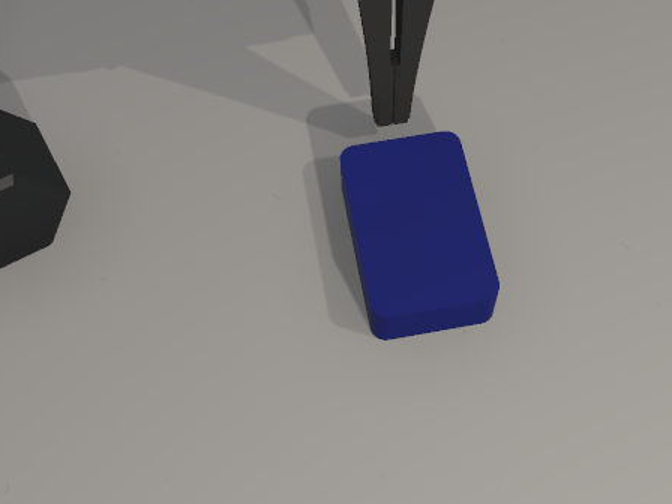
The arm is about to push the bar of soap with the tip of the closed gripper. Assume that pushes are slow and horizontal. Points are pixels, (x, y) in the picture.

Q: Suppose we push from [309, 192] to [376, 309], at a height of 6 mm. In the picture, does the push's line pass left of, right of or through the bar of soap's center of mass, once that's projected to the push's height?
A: Left of it

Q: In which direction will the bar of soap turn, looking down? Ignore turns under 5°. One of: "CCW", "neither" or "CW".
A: CCW
